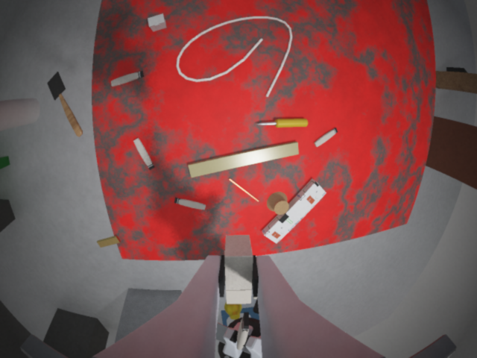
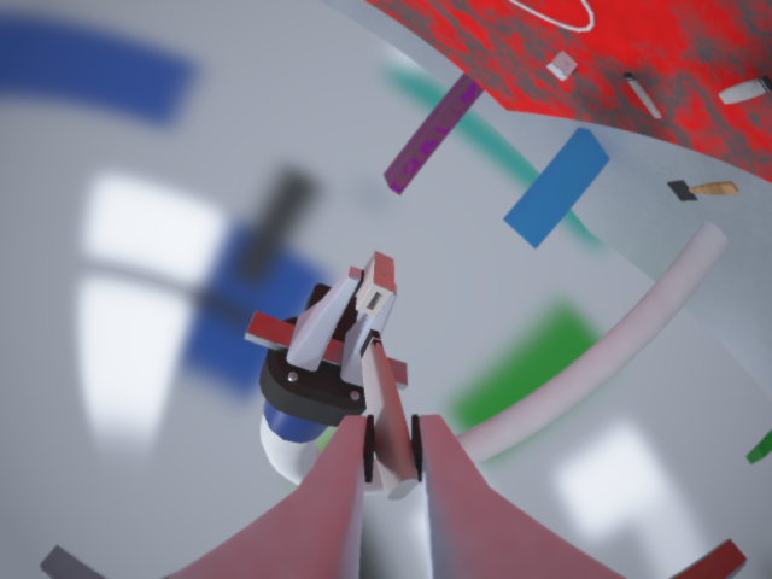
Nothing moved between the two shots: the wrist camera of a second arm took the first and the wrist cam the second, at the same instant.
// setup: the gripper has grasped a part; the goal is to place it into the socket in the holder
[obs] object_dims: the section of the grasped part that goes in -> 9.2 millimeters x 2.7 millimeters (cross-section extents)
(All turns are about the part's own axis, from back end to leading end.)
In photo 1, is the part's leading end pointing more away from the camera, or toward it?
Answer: Toward
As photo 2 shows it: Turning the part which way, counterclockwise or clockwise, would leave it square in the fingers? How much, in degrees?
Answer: Counterclockwise, 26°
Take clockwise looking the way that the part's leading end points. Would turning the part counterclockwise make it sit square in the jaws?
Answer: Yes
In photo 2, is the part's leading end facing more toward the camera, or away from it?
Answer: Away
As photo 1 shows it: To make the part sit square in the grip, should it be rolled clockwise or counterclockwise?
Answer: Clockwise
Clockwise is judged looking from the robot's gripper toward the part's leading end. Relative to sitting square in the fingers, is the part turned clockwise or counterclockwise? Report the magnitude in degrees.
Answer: Clockwise, 26°
